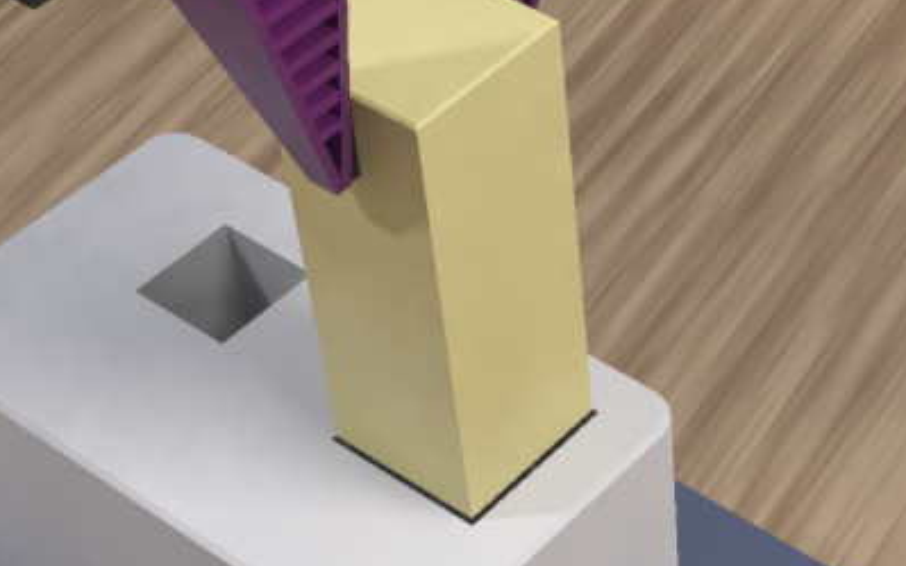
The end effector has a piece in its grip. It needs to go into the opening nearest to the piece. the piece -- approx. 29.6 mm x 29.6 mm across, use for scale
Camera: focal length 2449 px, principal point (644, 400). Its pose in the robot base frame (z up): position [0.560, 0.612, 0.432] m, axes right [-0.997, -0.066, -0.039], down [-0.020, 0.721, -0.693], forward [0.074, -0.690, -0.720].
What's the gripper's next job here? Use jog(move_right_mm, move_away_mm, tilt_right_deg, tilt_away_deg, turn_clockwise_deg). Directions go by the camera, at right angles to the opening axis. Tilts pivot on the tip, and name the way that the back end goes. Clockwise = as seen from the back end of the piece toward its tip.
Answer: jog(0.0, 0.0, 0, 0, 0)
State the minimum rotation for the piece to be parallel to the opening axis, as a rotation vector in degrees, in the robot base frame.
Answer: [0, 0, 0]
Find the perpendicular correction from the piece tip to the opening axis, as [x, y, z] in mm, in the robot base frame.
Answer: [0.0, 0.0, 0.0]
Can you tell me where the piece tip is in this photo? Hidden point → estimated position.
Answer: (465, 424)
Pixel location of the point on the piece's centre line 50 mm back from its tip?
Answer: (433, 195)
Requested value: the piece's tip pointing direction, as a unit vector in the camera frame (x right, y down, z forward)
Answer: [0.04, 0.69, 0.72]
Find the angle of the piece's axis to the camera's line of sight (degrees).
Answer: 44°
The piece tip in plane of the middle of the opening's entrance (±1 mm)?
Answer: yes
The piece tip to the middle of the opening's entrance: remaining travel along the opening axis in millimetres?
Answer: 0.2 mm
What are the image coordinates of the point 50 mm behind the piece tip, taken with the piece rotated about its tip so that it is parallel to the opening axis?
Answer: (434, 194)
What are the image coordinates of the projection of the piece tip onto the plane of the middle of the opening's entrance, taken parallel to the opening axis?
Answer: (465, 425)
